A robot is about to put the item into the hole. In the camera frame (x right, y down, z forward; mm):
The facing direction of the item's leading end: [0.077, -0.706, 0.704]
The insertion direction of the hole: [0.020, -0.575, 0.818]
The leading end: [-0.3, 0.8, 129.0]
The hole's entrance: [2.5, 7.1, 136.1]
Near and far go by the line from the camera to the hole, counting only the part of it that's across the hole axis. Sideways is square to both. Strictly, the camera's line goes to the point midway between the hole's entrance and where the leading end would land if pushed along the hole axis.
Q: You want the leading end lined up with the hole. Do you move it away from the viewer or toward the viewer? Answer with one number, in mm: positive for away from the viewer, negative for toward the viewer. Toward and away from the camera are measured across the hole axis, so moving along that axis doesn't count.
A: 9.2

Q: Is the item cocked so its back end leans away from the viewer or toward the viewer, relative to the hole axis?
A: Away

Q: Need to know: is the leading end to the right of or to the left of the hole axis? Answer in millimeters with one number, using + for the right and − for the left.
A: -2.8

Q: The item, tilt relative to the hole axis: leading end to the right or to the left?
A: Right
